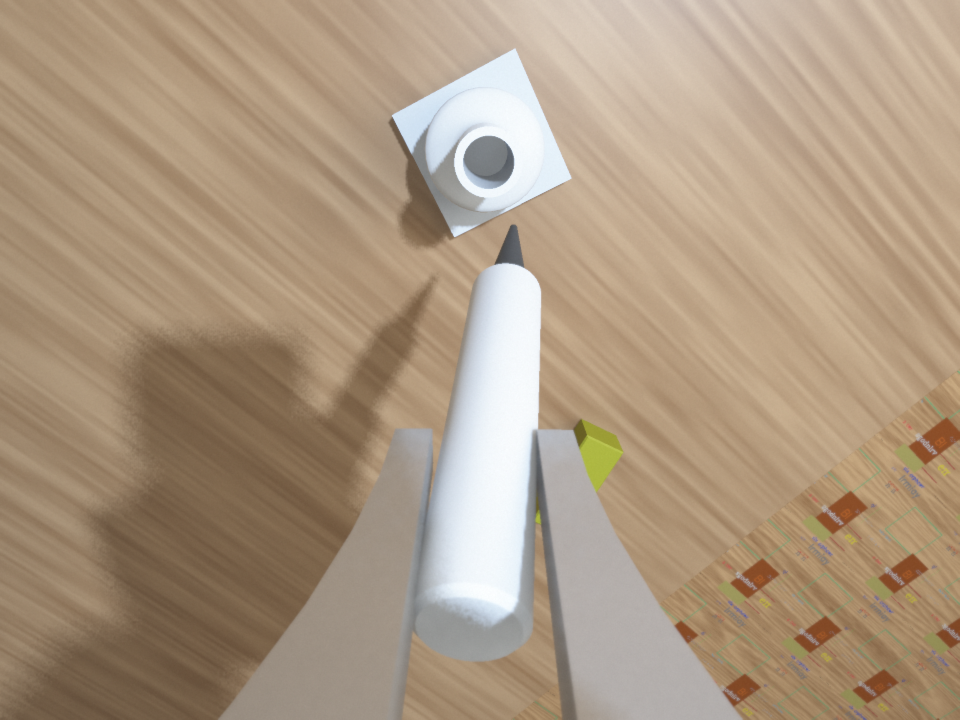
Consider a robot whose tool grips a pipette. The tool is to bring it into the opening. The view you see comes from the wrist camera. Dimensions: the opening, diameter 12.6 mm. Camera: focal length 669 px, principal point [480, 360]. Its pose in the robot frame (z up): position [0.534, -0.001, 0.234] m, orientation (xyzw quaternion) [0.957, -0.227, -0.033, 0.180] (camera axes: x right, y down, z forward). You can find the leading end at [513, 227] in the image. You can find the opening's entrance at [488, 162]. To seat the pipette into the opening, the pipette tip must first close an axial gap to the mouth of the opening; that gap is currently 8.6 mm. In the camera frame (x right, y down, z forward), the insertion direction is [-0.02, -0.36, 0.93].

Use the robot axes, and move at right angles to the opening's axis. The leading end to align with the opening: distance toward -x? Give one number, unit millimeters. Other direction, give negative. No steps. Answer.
-1
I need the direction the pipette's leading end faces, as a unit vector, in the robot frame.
[0.20, 0.17, -0.97]
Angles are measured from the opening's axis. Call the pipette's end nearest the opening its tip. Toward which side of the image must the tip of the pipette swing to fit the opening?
Left
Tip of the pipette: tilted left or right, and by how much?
Right by 6°
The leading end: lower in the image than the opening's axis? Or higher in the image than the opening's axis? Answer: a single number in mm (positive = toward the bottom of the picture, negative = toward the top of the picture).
14
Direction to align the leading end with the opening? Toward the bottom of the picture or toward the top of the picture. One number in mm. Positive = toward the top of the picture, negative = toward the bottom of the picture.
14
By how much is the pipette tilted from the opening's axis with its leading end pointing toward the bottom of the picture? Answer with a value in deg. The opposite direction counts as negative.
-14
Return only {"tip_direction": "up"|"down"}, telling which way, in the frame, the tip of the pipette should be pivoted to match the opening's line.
{"tip_direction": "down"}
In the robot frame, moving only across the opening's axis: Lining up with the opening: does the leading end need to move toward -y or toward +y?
+y
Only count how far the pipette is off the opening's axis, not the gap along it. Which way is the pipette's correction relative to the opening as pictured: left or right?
Left
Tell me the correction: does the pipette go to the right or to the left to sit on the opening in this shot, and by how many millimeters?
To the left, 6 millimeters
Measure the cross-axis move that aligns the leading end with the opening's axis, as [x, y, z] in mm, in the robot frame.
[1.2, 15.3, 0.0]
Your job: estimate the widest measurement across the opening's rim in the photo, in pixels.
54
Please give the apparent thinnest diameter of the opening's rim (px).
51
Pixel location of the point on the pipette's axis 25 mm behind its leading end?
[508, 276]
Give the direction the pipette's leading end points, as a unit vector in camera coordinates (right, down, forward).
[0.09, -0.57, 0.82]
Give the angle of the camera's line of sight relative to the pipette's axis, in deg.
24
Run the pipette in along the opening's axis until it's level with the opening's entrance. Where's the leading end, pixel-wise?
[511, 221]
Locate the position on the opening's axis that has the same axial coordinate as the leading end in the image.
[489, 165]
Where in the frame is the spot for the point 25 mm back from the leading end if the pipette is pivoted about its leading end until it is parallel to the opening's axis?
[521, 249]
